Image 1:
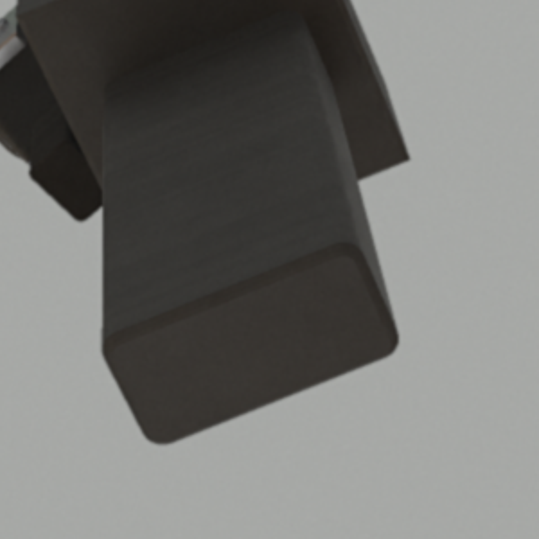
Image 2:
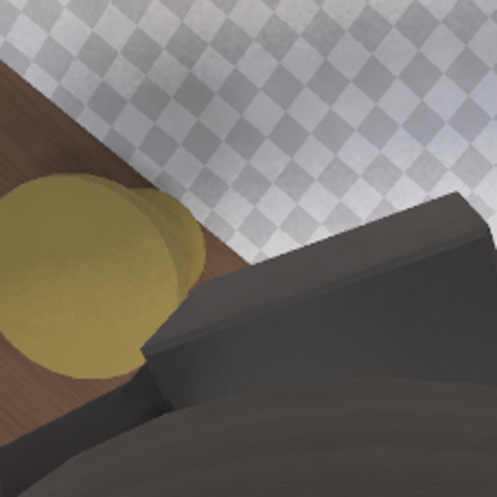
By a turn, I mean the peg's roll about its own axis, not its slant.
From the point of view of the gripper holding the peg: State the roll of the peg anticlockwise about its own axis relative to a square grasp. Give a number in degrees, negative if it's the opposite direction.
+19
